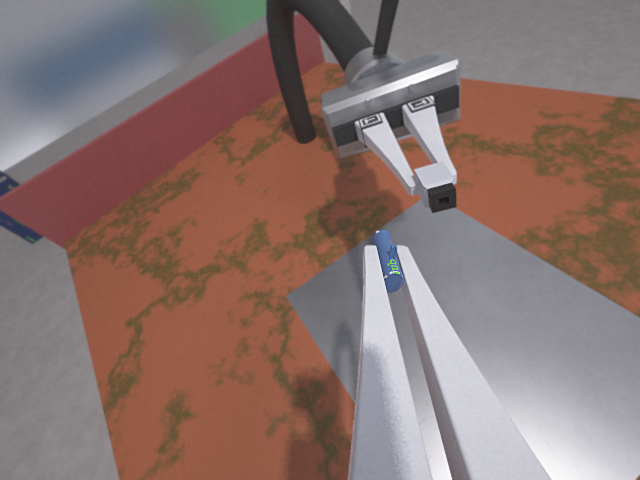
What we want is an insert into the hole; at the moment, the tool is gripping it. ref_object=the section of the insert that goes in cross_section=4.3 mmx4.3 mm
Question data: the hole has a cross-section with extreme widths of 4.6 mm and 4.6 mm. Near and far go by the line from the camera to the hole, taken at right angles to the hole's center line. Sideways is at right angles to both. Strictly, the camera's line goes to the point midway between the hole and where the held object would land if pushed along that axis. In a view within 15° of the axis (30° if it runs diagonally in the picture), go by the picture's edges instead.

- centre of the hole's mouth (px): (443, 201)
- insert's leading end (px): (380, 234)
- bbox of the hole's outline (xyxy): [438, 196, 449, 206]
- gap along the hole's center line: 14 mm
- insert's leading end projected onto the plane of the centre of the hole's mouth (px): (375, 216)
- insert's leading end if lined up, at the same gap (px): (454, 218)
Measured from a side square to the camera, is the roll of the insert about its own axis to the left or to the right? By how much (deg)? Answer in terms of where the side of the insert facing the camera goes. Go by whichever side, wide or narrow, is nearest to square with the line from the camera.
Hard to tell from this view: probably between 9 degrees left and 27 degrees right. A closer look or another angle would help.
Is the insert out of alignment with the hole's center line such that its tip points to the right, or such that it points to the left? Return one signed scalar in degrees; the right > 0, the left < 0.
0
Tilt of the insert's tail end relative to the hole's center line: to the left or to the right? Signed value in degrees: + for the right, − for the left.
0
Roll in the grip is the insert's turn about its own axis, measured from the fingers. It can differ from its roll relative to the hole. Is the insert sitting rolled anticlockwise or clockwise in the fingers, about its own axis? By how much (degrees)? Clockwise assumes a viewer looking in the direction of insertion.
Unclear from this view: probably between 15 degrees clockwise and 20 degrees anticlockwise. A closer look or another angle would help.
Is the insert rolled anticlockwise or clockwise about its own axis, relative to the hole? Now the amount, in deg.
Unclear from this view: somewhere between 32 degrees clockwise and 3 degrees anticlockwise. I'd look again from closer, or from another side.
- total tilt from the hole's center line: 0 degrees
